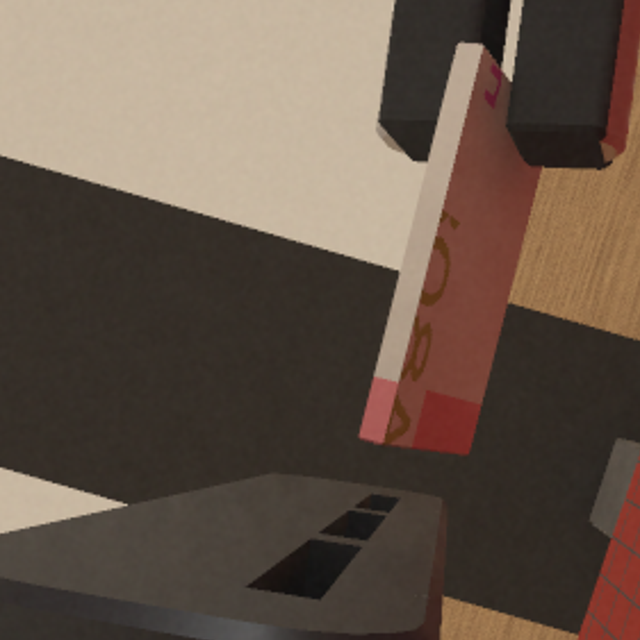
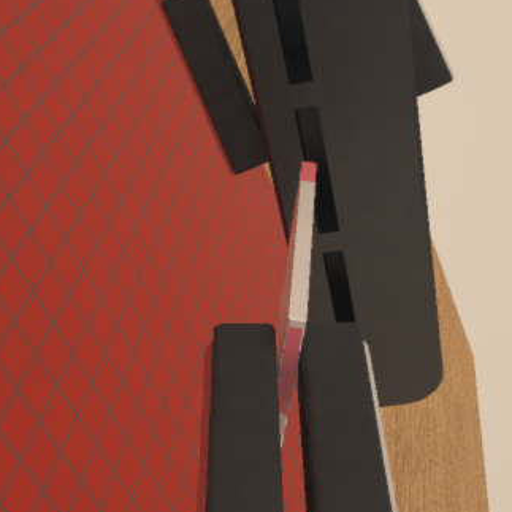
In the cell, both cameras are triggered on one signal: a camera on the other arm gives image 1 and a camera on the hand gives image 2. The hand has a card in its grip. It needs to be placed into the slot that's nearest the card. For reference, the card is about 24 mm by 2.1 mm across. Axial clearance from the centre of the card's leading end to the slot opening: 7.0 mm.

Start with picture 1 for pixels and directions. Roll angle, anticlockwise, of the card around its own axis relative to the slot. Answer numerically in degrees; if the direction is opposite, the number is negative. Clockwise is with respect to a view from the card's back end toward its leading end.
-17
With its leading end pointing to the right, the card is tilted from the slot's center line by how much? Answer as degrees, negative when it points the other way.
-6
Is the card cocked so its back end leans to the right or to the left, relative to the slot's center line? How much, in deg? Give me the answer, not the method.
right, 6°
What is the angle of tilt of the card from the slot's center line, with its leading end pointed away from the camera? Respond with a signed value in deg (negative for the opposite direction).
2
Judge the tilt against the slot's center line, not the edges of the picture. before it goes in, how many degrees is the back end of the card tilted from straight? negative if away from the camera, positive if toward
+2°
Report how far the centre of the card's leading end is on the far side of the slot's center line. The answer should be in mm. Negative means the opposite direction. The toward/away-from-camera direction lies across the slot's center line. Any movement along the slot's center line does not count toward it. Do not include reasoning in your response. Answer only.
3.6
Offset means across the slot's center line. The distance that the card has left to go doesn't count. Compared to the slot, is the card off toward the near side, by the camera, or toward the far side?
Toward the far side, 3.6 mm.
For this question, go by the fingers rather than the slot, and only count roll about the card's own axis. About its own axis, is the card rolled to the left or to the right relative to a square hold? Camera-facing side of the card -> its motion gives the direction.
left
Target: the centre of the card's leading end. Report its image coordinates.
[418, 448]
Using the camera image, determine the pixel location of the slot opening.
[356, 523]
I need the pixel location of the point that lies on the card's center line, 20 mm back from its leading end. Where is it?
[475, 226]
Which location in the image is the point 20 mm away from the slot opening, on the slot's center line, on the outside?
[388, 291]
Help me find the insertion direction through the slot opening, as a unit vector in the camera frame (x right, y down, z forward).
[-0.14, 0.99, 0.00]
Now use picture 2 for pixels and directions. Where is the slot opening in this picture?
[318, 173]
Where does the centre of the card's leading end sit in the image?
[298, 222]
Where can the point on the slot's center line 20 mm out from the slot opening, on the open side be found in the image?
[329, 256]
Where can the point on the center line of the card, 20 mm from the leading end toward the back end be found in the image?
[290, 316]
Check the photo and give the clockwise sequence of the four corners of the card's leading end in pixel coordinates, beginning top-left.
[302, 160], [316, 162], [295, 279], [282, 277]
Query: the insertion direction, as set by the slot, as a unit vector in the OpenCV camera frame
[0.00, -0.54, 0.84]
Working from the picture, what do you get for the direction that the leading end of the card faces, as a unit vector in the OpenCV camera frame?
[0.11, -0.54, 0.84]
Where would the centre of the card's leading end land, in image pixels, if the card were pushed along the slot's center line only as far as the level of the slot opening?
[296, 195]
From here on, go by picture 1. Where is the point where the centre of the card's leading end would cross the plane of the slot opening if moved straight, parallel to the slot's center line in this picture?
[408, 527]
